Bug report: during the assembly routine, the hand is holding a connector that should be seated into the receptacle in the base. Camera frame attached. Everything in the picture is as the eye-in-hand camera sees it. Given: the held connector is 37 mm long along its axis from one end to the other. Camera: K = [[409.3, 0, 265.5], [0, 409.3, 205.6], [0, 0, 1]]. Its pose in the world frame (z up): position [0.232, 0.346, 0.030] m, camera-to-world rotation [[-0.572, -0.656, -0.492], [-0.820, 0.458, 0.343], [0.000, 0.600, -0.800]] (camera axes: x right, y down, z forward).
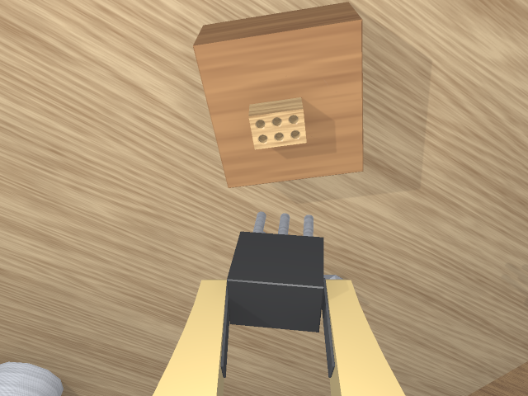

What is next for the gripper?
Tilt the connector's tail end 6.2 degrees right and 4.8 degrees farther from the camera, pivoting on its tip. Turn it 8.5 degrees counterclockwise, as seen from its tail end. Shift the connector 0.5 mm left and 0.8 mm closer to the camera. Then push it straight in.
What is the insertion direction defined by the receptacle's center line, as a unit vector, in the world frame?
[0.00, 0.00, -1.00]
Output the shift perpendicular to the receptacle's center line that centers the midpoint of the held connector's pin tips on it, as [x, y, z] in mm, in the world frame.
[0.9, 0.0, 0.0]
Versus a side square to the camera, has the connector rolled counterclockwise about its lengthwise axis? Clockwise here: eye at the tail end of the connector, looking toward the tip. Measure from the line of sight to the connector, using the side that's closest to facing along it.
Yes
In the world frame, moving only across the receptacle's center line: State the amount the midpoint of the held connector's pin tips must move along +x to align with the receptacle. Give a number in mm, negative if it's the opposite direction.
0.9
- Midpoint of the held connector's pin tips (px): (284, 226)
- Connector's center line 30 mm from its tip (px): (276, 288)
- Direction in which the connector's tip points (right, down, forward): [0.11, -0.53, 0.84]
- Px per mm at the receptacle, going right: 2.1
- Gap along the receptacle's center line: 72.0 mm
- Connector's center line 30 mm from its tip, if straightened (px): (288, 294)
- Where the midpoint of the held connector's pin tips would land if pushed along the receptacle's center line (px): (279, 131)
